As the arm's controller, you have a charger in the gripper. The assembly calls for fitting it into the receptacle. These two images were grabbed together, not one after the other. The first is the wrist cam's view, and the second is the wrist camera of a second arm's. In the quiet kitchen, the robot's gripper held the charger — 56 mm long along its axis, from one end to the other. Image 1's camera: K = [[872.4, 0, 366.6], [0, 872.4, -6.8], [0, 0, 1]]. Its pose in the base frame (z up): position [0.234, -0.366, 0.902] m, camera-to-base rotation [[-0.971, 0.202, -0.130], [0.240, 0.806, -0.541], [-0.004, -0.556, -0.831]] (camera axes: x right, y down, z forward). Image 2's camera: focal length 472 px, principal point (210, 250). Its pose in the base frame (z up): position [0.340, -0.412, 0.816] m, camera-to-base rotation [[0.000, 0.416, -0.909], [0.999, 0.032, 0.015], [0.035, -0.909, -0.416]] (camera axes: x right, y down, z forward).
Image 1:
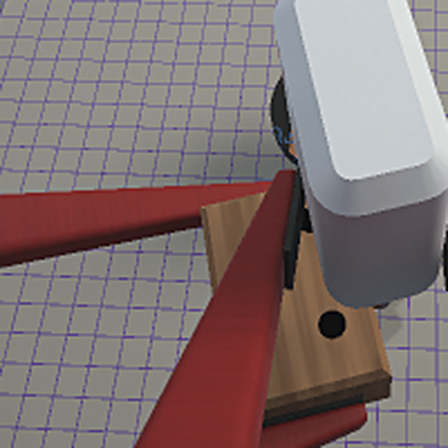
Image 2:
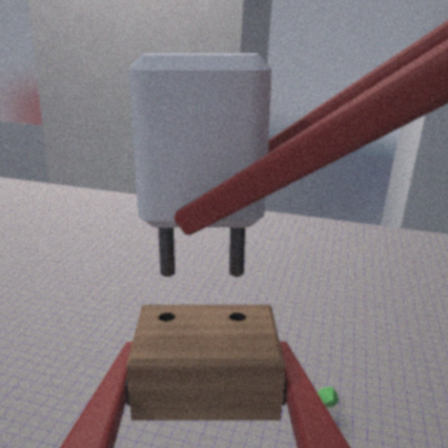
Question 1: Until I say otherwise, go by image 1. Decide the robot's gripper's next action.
Shift the charger 8.1 mm left and 1.1 mm closer to the camera. Then push it straight in.
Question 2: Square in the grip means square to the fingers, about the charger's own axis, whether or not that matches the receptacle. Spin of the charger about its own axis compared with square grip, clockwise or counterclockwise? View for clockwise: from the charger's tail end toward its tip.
Counterclockwise
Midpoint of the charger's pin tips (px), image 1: (365, 241)
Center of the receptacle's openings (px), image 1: (320, 270)
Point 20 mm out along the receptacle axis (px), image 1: (313, 228)
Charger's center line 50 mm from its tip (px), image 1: (360, 97)
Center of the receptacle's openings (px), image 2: (202, 316)
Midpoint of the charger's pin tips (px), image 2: (202, 274)
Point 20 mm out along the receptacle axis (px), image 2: (201, 249)
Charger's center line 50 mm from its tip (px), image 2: (200, 83)
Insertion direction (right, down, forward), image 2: [0.00, 0.91, 0.41]
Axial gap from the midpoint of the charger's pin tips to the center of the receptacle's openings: 8.6 mm
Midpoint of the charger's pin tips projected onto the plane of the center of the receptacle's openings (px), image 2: (202, 301)
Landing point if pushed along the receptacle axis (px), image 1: (365, 258)
